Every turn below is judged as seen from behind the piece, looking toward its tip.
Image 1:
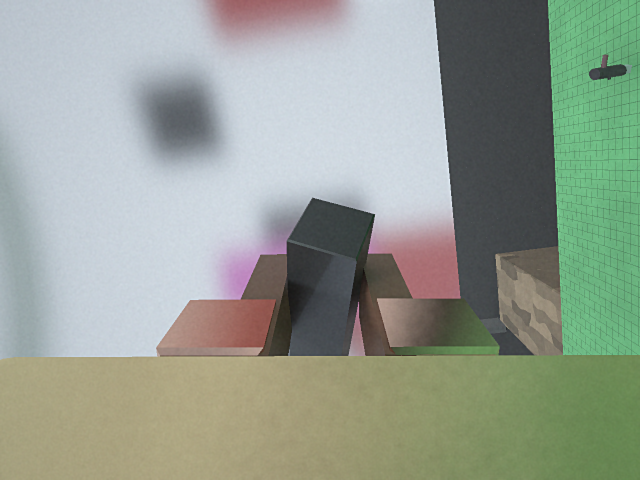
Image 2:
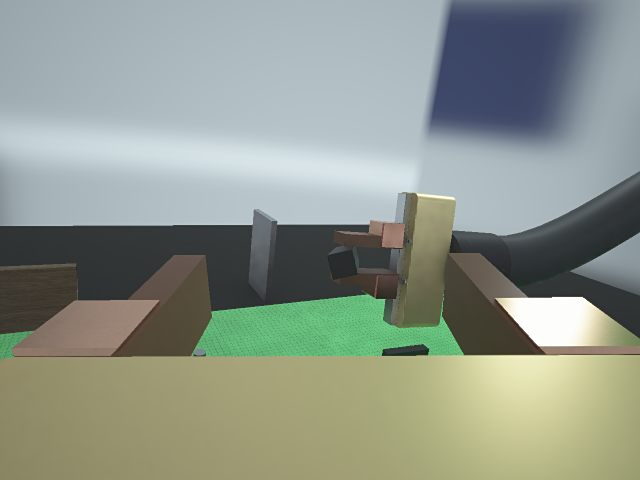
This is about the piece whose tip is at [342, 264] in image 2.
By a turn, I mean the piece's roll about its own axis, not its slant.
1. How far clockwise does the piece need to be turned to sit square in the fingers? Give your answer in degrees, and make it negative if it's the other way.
-20
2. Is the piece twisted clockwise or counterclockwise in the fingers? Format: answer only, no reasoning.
clockwise
